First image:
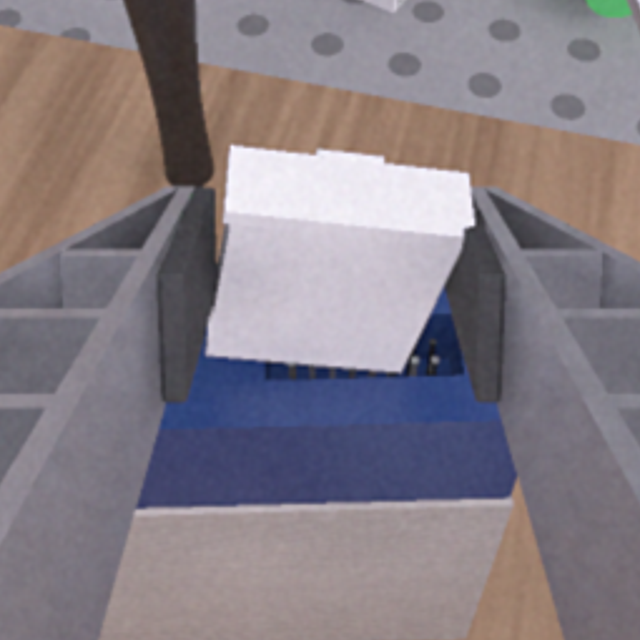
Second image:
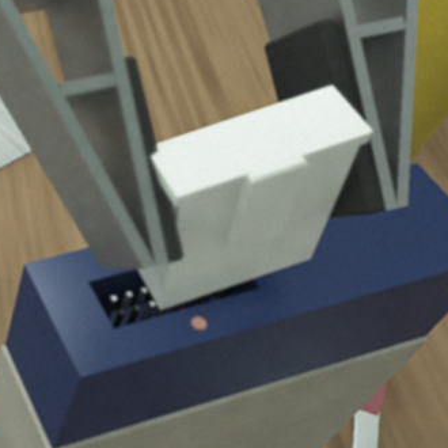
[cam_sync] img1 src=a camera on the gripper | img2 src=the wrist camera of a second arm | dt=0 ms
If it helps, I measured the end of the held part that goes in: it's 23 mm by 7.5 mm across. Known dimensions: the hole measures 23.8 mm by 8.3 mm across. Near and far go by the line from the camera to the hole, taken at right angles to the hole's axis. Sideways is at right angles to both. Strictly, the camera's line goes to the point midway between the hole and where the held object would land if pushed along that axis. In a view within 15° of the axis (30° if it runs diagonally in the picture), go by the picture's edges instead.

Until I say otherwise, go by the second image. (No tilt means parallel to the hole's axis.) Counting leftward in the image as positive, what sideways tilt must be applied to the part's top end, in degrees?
-6.6°
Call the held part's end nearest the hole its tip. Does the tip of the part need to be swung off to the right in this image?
No.
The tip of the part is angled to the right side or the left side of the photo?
It is angled to the right side.
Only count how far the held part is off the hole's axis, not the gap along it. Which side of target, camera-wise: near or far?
Far.
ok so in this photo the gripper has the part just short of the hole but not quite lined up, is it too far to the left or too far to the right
too far to the right
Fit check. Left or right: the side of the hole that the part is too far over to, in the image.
Right
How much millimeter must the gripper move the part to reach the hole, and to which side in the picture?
4.6 mm to the left
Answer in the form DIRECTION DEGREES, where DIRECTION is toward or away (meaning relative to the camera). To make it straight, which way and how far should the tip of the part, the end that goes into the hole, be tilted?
toward 8.4
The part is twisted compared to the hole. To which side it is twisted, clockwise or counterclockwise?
Clockwise
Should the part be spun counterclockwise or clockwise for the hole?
Counterclockwise
